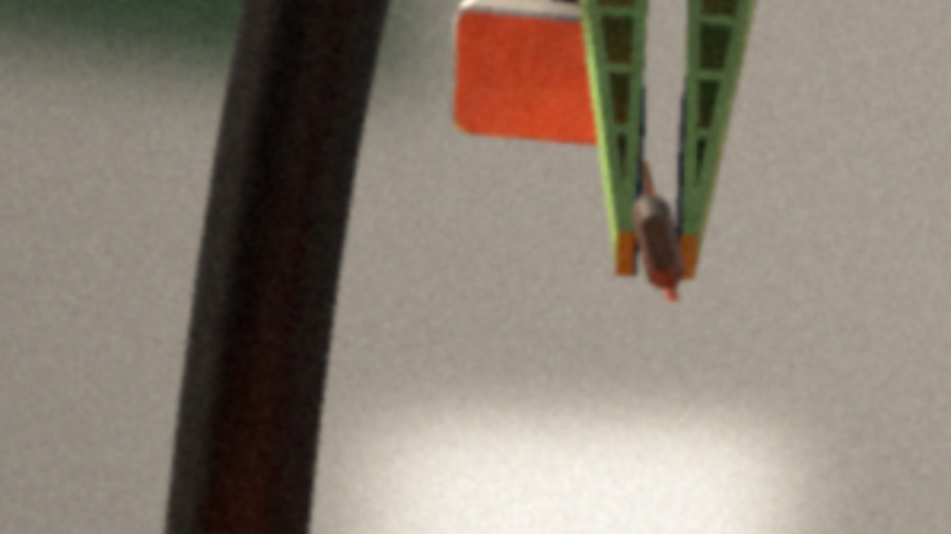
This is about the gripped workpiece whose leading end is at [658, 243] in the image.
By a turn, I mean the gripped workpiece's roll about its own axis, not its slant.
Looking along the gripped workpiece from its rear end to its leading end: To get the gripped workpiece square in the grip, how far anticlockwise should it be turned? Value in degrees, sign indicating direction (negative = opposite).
+16
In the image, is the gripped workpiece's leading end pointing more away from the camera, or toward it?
toward
